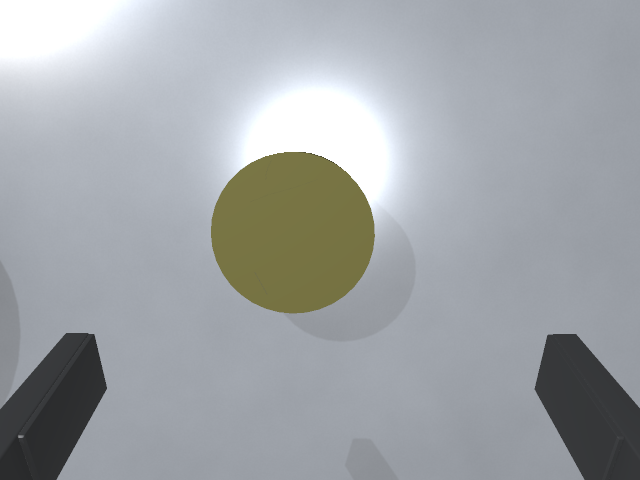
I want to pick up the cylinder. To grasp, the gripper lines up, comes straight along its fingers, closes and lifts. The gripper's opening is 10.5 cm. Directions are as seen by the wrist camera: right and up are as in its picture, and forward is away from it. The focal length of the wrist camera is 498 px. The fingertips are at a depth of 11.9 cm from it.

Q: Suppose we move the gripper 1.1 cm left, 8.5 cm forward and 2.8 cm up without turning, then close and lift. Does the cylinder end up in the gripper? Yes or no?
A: Yes
